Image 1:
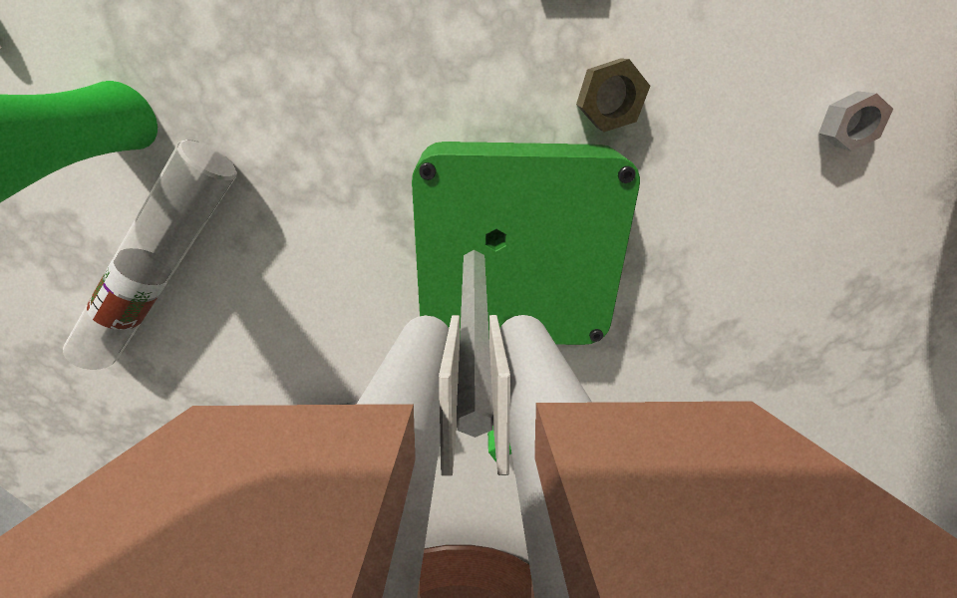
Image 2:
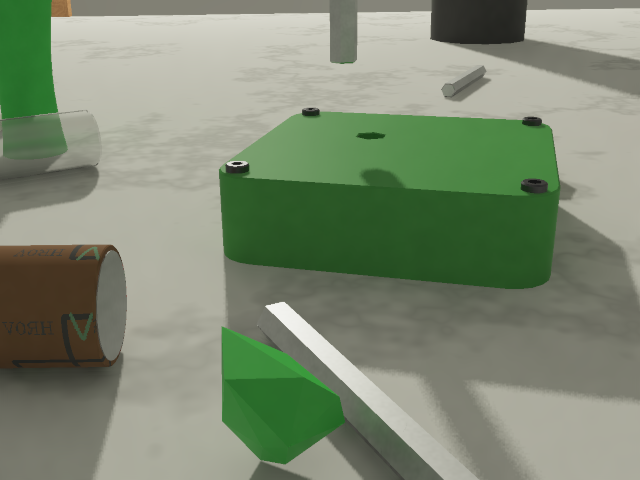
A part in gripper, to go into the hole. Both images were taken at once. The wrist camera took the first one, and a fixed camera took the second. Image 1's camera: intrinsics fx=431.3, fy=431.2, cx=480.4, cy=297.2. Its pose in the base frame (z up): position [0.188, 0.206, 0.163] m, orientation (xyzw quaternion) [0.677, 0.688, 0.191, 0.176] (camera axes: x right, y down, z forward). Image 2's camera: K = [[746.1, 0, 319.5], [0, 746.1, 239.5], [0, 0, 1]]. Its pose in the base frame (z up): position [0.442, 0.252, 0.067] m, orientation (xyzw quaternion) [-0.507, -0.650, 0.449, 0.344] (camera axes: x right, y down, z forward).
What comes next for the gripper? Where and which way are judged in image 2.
Move the part 7 mm to the right and 3 mm nearer to the camera. Then slide it straight in.
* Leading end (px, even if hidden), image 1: (474, 260)
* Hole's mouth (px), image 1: (496, 240)
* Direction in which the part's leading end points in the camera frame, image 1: [-0.02, -0.50, 0.86]
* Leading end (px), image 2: (343, 62)
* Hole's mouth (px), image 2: (370, 135)
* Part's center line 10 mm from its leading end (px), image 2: (343, 22)
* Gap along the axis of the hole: 19 mm
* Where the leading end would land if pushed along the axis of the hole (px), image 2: (343, 133)
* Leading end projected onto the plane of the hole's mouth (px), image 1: (474, 237)
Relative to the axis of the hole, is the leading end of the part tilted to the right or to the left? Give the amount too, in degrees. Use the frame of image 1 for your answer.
0°
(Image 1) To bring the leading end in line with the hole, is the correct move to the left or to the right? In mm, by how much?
8 mm right
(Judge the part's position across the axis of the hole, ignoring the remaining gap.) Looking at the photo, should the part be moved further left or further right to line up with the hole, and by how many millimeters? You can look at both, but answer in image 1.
Further right, 8 mm
